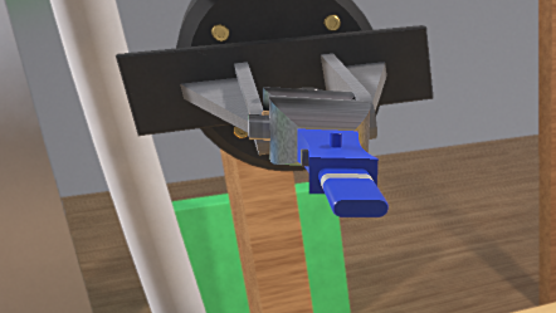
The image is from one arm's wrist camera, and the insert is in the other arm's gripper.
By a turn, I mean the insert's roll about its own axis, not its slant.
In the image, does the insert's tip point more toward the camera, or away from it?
toward
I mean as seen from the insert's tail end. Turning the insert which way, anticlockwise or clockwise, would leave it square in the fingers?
clockwise
